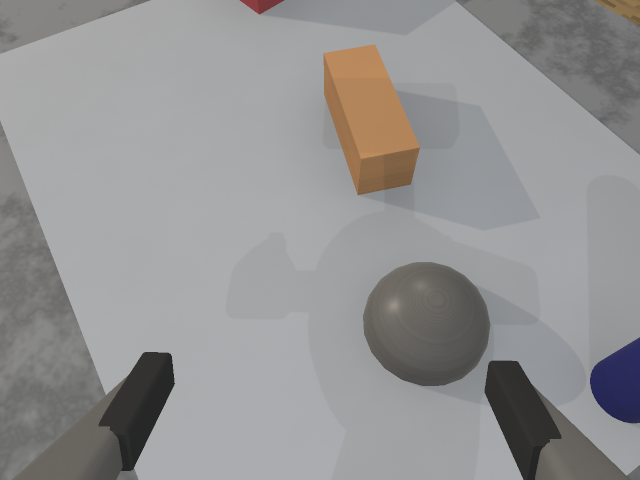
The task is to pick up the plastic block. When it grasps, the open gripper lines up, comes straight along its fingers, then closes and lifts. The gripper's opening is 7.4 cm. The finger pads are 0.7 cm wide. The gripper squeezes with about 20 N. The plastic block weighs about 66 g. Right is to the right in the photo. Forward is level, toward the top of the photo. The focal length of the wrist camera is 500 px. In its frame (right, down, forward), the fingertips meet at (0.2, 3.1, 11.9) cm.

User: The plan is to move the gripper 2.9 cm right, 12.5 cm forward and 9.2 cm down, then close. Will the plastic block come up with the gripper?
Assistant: No

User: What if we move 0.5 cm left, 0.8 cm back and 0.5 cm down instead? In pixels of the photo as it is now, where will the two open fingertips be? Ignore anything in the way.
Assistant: (151, 409) and (463, 417)

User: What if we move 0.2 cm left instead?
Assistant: (167, 368) and (479, 376)

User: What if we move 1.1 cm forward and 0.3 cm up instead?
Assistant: (177, 322) and (481, 329)

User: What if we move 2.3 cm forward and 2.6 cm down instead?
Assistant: (207, 319) and (449, 324)

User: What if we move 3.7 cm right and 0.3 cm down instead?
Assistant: (330, 371) and (638, 379)
